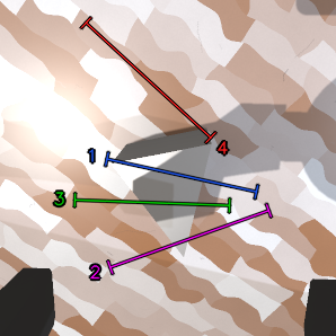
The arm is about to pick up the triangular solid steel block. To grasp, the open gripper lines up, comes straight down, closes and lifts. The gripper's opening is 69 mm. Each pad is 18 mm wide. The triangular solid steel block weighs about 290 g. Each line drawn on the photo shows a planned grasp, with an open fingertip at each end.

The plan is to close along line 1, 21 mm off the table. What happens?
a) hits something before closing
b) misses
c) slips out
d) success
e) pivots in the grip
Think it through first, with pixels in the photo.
Open fingertips: (107, 159) and (256, 191)
Way in: clear.
The fingers overlap it by 20 mm from their tips.
Width at the pads: 36 mm
Once gripped, the pads press on it head-on.
Weight: about 290 g
Center of mass: (170, 176), 6 mm horizontally from the middle of where it's gripped
The pads can hold that.
Answer: d
